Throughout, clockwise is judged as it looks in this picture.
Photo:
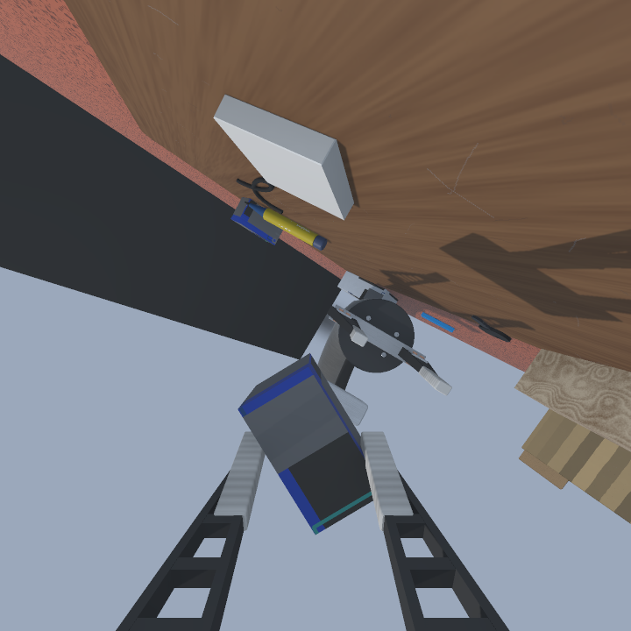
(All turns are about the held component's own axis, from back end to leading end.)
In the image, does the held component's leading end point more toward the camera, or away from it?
Away
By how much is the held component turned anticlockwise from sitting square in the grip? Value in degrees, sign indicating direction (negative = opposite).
31
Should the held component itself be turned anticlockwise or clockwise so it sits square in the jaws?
Clockwise
